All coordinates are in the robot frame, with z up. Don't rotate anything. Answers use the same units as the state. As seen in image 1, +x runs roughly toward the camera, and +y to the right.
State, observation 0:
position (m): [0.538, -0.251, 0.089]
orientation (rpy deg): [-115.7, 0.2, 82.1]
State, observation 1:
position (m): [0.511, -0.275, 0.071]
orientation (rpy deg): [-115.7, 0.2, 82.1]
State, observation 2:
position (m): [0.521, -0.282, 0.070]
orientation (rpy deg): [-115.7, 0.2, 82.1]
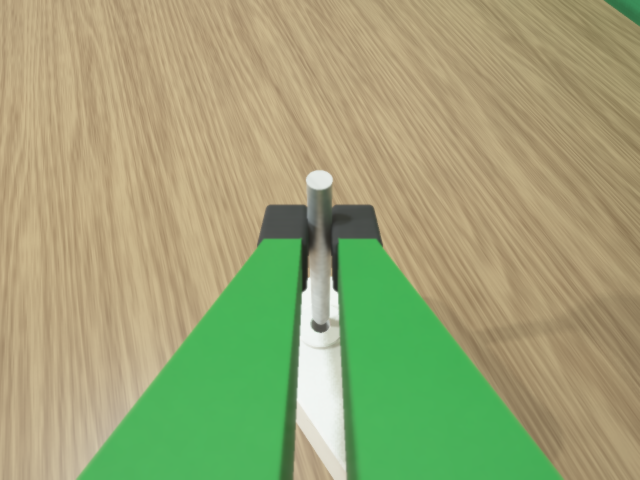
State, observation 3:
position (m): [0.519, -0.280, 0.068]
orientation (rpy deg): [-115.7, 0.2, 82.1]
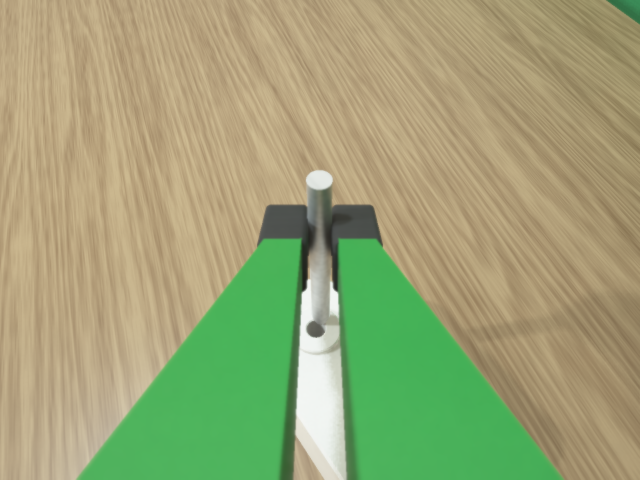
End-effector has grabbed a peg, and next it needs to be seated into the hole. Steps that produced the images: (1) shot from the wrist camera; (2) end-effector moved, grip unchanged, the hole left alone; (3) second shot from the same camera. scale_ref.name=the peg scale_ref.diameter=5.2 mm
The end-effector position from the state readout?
[0.519, -0.280, 0.068]
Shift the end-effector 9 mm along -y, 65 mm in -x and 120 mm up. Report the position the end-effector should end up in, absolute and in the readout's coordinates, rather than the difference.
[0.454, -0.289, 0.188]
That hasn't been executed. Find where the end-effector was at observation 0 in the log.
[0.538, -0.251, 0.089]
